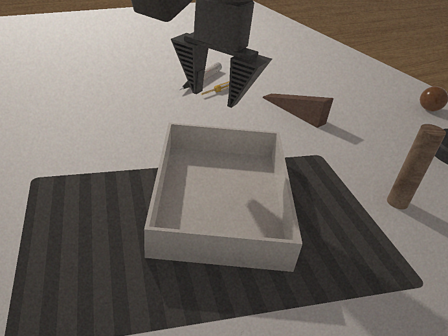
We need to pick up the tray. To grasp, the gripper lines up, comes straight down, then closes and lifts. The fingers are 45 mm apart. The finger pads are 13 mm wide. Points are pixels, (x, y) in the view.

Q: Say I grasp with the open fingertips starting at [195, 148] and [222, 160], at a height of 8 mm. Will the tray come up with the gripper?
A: No
